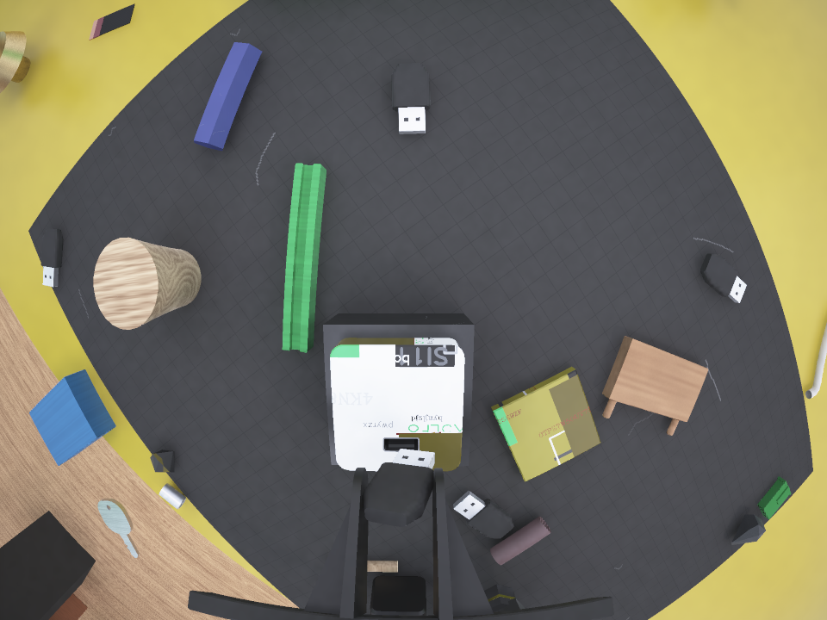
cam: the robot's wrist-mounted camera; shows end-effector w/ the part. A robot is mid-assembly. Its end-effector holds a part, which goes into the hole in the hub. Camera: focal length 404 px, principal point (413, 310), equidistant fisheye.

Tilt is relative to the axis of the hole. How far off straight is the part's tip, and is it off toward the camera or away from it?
3°, toward the camera
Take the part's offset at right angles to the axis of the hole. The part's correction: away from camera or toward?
Away from the camera.
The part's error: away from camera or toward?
Toward the camera.
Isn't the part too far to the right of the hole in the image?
Yes
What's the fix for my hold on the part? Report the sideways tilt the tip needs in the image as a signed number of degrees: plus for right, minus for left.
-14°
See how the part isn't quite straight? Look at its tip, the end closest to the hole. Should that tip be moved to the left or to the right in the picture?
Left
